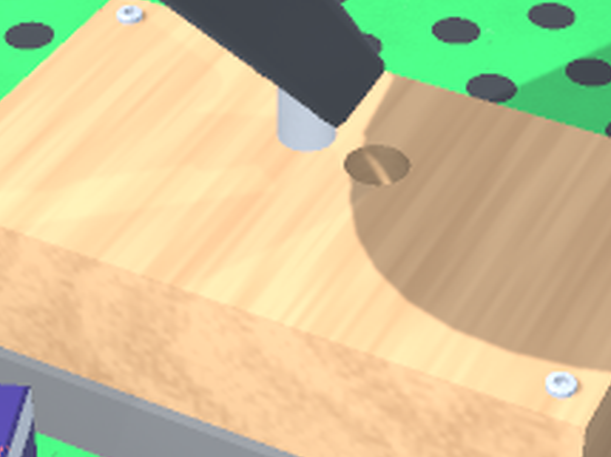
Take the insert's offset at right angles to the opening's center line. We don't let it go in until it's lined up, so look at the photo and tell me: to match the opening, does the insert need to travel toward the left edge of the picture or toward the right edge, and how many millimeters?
Toward the right edge, 10 mm
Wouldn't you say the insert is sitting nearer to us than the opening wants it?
Yes
